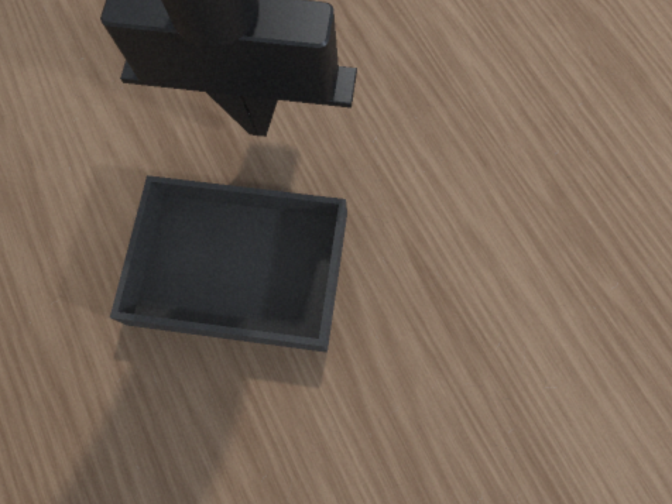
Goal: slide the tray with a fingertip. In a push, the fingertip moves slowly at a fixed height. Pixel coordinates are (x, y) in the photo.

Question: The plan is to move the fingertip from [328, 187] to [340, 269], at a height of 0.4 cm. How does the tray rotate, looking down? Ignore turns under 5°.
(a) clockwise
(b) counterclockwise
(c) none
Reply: a
